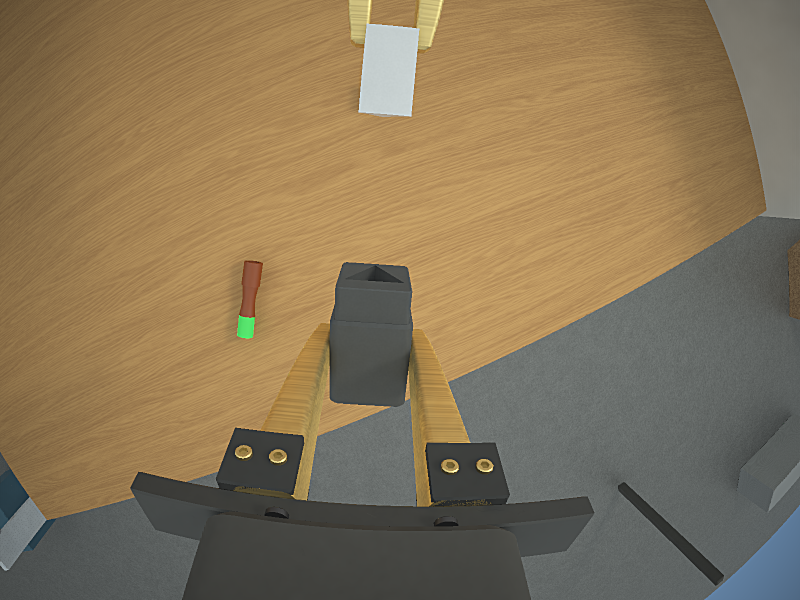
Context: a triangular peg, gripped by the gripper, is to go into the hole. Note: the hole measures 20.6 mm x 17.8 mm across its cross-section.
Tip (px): (384, 115)
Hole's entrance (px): (374, 275)
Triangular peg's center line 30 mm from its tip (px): (391, 32)
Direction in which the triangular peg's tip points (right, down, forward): [-0.09, 0.92, 0.37]
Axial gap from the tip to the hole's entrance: 55.3 mm
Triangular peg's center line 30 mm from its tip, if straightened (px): (391, 32)
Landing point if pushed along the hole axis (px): (372, 268)
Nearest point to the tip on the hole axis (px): (387, 113)
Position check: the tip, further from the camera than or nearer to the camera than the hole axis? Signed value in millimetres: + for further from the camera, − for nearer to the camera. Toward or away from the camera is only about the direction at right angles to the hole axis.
7.8
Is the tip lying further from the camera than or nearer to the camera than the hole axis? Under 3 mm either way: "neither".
Further
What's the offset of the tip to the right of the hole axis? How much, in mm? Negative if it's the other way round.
-1.0
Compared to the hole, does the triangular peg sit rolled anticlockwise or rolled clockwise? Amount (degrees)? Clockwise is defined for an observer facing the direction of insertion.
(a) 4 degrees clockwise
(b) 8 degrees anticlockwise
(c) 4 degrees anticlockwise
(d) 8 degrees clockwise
c
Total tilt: 0 degrees
